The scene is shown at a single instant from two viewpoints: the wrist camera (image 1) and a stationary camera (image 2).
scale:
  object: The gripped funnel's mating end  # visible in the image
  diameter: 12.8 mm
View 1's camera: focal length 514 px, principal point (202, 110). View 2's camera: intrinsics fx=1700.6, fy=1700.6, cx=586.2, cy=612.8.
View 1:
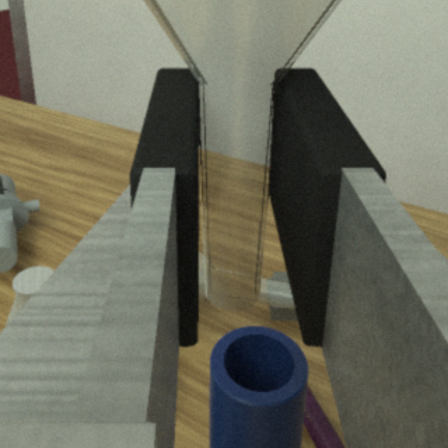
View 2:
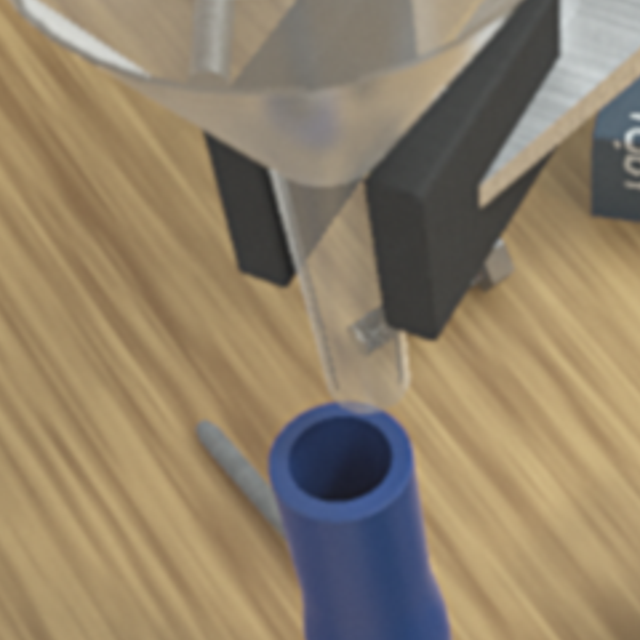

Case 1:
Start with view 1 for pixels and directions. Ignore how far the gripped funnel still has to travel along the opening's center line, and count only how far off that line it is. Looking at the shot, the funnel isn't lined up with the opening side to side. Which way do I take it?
Right
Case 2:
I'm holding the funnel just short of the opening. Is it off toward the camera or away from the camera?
It's off toward the camera.
